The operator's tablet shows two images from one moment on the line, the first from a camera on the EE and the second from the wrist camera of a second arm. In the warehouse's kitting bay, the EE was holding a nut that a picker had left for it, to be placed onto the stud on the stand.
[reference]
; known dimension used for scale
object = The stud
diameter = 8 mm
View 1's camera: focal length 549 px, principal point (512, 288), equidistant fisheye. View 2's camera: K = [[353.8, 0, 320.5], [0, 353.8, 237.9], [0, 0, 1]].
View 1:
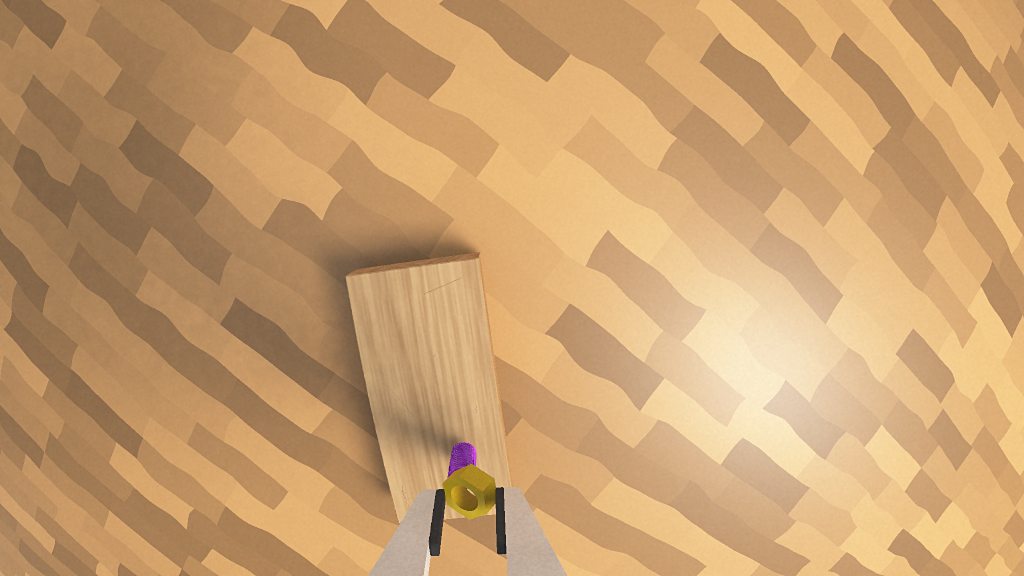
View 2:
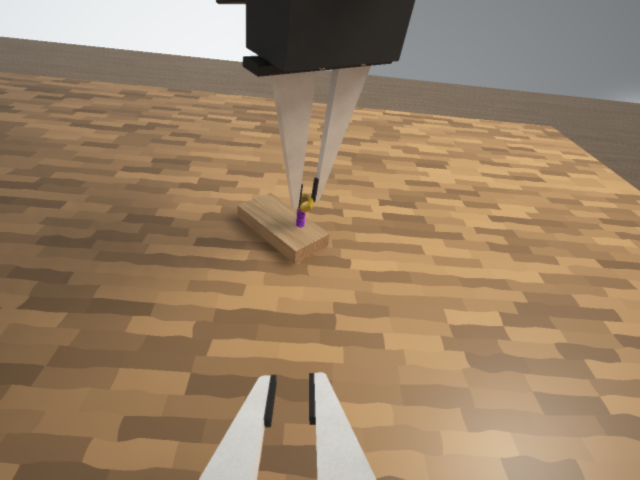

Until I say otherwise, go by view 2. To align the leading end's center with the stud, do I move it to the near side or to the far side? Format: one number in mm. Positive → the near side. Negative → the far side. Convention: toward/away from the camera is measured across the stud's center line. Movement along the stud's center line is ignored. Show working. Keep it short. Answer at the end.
View 2: leading end at (305, 205), stud at (301, 210)
View 1: leading end at (476, 485), stud at (461, 478)
Let g be the gap along the axis, d the offset away from view 2's camera, and s the offset to the right in view 2
s ≈ 3.7 mm
In view 2 it looks 4.1 mm out along the axis: 0.83 g + 0.56 d = 4.1
In view 1 it looks 1.3 mm out along the axis: 0.5 g - 0.75 d + 0.43 s = 1.3
Solving: g = 3.2 mm, d = 2.5 mm
Answer: 2.5

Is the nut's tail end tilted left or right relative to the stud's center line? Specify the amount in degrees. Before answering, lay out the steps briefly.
Leading end at (305, 205)
10 mm back along its center line: (302, 199)
If it were straight, that would be at (306, 195)
The difference has a component of 3.6 px left
At about 1.19 px/mm, that's 3.6 / 1.19 = 3.0 mm
Its tail end leans asin(3.0 / 10) = 17° that way, so its leading end points right
Answer: left, 17 deg

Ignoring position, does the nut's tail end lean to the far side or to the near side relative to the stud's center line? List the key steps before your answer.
Leading end at (305, 205)
10 mm back along its center line: (302, 199)
If it were straight, that would be at (306, 195)
The difference has a component of 2.4 px to the near side
At about 0.63 px/mm, that's 2.4 / 0.63 = 3.8 mm
Its tail end leans asin(3.8 / 10) = 22° that way, so its leading end points to the far side
Answer: near side
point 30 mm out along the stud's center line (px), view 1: (455, 540)
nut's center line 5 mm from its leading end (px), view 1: (467, 495)
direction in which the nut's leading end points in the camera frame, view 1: [0.44, -0.27, 0.86]
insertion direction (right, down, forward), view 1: [-0.03, -0.17, 0.98]
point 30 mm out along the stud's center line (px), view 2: (303, 179)
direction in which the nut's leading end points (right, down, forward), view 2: [0.22, 0.47, 0.85]
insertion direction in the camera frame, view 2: [-0.10, 0.78, 0.62]
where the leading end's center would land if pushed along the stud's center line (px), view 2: (305, 208)
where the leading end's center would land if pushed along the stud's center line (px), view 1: (477, 479)

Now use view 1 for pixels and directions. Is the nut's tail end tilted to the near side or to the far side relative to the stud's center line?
far side
